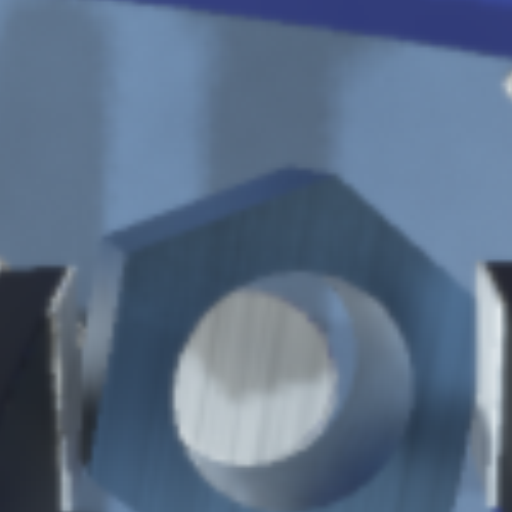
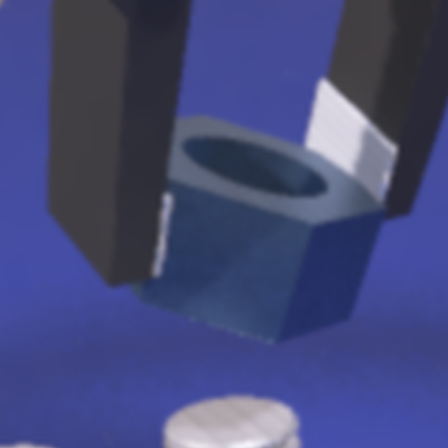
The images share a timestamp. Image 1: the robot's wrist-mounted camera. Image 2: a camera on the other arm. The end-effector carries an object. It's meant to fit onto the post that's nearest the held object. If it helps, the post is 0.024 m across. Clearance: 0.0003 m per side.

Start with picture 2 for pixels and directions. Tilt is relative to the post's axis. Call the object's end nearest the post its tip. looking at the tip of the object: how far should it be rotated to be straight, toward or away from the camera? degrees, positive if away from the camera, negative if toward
-6°
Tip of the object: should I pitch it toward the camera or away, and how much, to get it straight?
Toward, 6°
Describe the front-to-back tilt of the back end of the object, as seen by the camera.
Leaning toward the camera
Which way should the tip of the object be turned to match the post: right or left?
Right
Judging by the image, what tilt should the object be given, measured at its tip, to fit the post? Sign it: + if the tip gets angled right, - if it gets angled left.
19°
